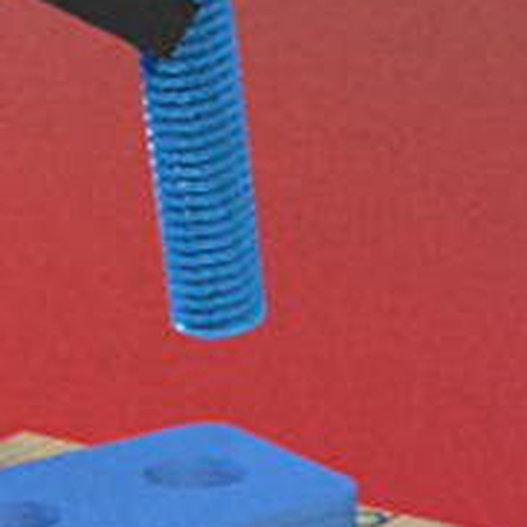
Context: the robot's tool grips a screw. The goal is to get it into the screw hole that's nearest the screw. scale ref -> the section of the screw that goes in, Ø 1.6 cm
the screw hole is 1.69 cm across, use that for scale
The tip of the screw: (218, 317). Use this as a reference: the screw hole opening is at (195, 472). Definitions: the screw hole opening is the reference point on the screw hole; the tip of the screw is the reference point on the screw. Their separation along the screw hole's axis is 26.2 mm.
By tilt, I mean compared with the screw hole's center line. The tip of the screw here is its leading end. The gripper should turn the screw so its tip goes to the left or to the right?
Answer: So the tip goes to the left.

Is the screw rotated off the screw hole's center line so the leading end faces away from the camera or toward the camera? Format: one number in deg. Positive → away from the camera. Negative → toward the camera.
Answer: 10

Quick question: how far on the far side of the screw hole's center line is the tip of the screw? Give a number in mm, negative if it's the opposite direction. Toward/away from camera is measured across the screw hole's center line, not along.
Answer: 1.0
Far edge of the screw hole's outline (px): (195, 455)
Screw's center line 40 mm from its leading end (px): (191, 90)
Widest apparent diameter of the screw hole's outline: 103 px
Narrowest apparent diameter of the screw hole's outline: 34 px
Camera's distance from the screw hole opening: 57.5 cm
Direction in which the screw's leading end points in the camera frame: [0.08, 0.88, 0.48]
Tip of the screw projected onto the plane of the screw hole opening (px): (221, 470)
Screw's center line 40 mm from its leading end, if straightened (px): (214, 75)
